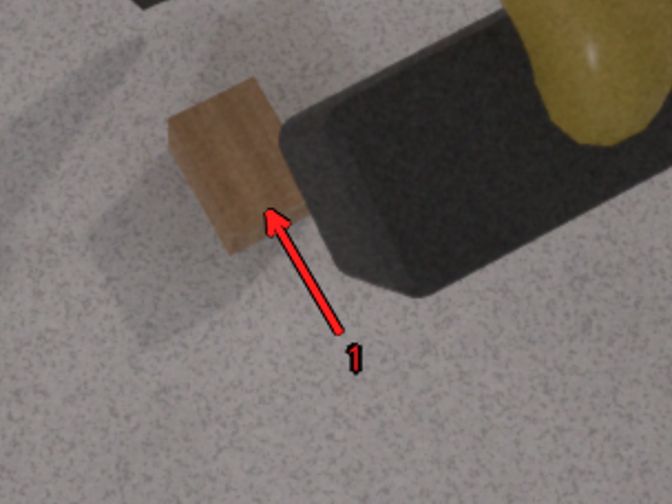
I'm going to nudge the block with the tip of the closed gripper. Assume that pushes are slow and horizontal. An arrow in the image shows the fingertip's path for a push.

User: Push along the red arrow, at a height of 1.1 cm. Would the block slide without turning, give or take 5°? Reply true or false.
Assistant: true

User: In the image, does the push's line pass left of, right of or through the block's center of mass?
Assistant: Through it

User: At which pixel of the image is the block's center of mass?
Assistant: (241, 168)

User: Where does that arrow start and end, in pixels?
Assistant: From (338, 331) to (270, 213)
